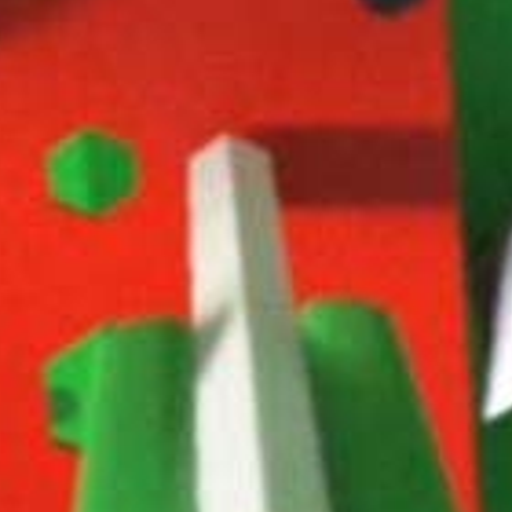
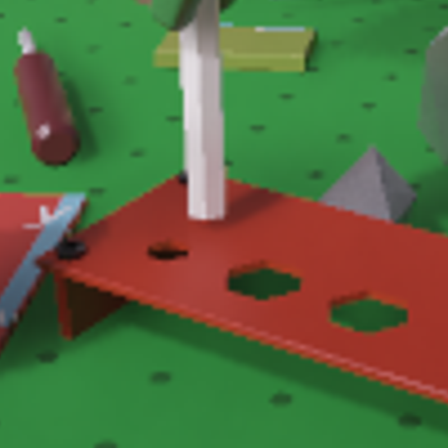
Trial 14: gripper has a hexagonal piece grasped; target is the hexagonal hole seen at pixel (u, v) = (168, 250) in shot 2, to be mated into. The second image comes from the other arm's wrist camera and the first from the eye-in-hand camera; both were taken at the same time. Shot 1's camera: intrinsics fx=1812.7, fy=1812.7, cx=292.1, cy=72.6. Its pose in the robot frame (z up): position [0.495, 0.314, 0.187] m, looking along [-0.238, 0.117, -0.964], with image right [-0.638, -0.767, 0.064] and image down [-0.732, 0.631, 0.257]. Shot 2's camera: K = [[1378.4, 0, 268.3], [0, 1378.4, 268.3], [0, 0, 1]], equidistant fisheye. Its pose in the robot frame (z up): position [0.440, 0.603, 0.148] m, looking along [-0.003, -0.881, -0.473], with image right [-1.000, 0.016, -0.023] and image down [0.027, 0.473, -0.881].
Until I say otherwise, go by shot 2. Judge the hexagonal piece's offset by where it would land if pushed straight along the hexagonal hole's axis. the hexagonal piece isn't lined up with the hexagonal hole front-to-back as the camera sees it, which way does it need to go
forward, toward the camera
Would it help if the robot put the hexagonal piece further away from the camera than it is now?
No
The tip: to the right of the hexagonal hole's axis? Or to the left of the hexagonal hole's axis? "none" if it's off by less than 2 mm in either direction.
Right
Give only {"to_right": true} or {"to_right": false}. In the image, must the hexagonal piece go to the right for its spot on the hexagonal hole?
{"to_right": false}
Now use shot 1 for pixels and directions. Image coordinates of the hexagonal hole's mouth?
(92, 174)
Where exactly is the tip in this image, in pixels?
(230, 175)
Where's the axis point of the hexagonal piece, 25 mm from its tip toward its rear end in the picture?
(240, 270)
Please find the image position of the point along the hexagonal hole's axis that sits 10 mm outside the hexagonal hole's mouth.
(88, 209)
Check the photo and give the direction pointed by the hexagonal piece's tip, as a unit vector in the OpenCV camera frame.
[-0.06, -0.26, 0.96]
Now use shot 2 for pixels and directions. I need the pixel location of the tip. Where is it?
(208, 213)
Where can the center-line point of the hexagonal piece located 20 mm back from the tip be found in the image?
(204, 125)
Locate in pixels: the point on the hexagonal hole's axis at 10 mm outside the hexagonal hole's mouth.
(165, 205)
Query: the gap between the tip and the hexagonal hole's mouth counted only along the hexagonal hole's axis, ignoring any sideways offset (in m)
0.003
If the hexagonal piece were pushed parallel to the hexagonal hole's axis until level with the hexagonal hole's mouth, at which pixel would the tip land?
(208, 226)
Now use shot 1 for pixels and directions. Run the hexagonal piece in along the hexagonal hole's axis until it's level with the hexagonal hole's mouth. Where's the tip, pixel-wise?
(229, 166)
